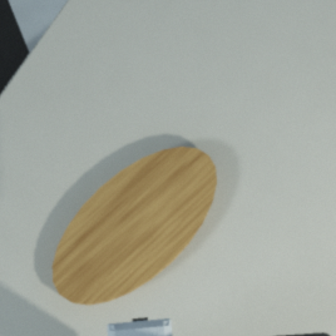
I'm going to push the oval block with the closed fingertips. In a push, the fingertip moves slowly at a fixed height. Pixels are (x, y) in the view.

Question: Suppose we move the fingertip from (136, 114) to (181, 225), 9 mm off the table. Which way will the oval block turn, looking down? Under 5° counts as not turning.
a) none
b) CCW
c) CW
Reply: c
